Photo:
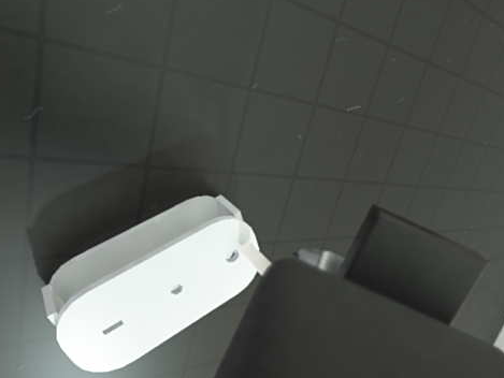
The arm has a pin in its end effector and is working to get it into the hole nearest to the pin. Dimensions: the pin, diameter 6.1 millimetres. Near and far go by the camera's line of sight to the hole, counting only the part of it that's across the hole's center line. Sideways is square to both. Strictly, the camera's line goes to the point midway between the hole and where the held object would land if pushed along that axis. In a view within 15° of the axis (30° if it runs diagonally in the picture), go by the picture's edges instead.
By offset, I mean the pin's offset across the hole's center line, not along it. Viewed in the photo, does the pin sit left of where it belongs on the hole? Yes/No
No
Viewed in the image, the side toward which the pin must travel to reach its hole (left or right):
Left
